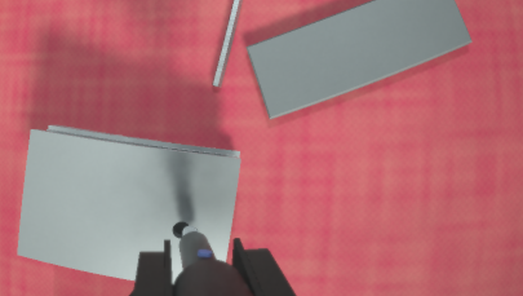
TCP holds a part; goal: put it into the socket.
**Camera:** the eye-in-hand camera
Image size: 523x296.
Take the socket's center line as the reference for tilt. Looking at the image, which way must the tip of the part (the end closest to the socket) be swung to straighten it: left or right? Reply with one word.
right

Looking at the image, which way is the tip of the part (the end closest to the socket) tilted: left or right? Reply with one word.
left

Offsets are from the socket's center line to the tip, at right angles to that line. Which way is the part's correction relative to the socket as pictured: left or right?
Left
